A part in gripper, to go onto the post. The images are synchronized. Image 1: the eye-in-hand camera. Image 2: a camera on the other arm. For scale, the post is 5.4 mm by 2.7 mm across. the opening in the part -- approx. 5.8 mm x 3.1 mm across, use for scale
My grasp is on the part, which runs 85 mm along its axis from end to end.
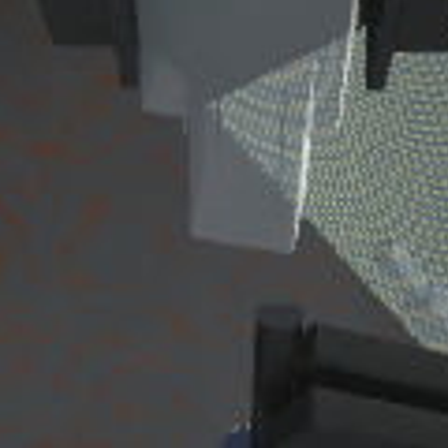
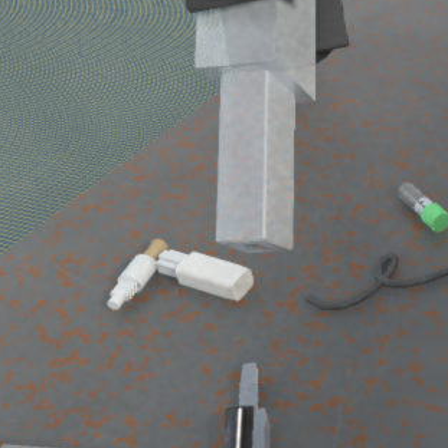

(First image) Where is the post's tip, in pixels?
(280, 314)

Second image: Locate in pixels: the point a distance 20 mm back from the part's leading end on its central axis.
(258, 114)

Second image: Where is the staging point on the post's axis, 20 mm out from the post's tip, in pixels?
(248, 255)

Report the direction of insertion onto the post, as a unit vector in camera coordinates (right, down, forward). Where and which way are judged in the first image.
[0.07, 0.62, 0.79]

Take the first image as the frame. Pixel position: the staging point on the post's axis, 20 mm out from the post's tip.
(287, 222)

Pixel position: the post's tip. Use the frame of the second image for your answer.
(240, 407)

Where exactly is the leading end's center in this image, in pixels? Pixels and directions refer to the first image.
(247, 214)

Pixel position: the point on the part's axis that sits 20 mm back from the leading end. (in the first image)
(251, 97)

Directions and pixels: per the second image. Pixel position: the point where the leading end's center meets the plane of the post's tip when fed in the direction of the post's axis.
(247, 405)

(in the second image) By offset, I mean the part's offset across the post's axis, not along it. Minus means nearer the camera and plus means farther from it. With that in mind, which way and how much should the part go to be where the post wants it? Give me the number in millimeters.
-3.7 mm

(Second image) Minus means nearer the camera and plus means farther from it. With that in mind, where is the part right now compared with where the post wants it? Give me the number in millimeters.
+3.7 mm

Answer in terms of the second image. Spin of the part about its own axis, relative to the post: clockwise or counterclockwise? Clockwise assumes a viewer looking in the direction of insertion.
Clockwise

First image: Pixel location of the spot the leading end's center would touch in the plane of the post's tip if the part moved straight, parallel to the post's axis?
(245, 315)

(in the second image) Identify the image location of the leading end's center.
(256, 247)

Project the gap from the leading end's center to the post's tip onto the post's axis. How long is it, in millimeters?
21.8 mm

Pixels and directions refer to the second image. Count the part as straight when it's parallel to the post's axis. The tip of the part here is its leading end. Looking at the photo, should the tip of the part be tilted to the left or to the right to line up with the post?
To the left.

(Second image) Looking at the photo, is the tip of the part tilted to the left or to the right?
To the right.
